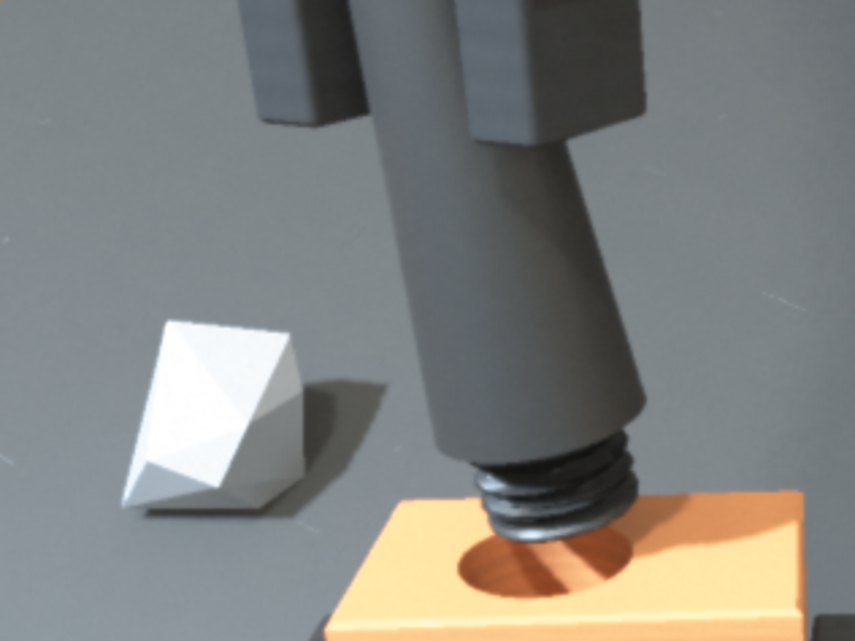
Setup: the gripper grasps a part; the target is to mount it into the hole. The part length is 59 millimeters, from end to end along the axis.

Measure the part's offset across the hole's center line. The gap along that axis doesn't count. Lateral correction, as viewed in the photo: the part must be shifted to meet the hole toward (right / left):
Left
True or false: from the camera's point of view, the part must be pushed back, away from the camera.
False
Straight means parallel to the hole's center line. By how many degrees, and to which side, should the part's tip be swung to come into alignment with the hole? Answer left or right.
7 degrees, left
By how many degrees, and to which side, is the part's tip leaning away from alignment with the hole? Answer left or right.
7 degrees, right
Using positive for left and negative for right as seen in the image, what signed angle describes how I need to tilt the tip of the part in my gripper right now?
7°
